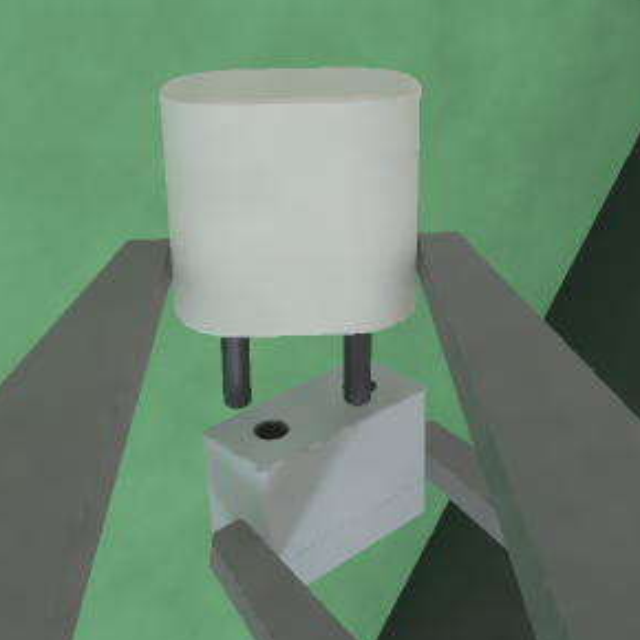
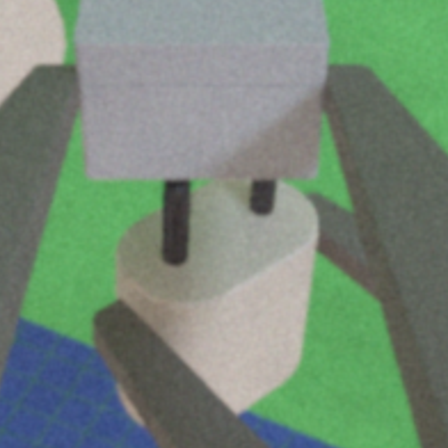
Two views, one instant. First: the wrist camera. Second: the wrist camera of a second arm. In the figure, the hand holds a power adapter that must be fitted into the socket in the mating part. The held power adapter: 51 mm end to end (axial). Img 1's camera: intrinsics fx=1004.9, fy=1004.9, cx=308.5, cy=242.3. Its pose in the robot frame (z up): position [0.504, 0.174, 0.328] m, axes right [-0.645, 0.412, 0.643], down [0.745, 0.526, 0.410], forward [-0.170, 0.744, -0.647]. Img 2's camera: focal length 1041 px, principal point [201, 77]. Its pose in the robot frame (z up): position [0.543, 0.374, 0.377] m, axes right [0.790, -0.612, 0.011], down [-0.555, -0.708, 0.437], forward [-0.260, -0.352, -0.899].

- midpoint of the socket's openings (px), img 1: [316, 407]
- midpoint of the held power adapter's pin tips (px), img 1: [297, 402]
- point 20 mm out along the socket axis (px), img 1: [311, 294]
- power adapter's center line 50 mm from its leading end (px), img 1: [290, 90]
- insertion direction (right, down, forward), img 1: [0.04, 0.93, 0.37]
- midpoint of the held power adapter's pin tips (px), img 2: [224, 156]
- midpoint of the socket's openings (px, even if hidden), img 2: [201, 146]
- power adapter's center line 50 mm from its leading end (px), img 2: [211, 362]
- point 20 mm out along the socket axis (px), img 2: [201, 238]
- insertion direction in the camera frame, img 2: [0.00, -0.81, -0.59]
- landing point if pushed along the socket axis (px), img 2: [224, 145]
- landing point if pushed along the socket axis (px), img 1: [298, 414]
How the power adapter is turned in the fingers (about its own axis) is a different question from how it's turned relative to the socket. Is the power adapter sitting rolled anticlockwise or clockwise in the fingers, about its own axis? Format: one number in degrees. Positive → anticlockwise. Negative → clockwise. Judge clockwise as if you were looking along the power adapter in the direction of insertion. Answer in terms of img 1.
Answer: 0
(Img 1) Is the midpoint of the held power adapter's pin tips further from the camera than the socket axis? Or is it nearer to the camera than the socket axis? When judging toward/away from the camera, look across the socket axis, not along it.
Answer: nearer
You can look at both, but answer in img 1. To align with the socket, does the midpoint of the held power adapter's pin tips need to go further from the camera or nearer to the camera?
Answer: further
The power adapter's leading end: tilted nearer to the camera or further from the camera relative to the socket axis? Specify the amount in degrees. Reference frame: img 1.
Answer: nearer, 1°
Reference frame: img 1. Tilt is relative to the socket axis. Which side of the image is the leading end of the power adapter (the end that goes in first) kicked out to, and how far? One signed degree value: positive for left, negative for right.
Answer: 2°
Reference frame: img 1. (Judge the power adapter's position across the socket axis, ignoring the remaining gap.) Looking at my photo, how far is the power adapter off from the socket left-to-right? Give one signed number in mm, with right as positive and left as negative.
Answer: -3 mm
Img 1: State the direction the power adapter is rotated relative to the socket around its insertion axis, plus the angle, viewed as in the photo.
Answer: clockwise, 40°
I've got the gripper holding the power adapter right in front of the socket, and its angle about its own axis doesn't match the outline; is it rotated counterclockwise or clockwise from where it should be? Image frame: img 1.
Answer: It's rotated 40° clockwise from where it should be.
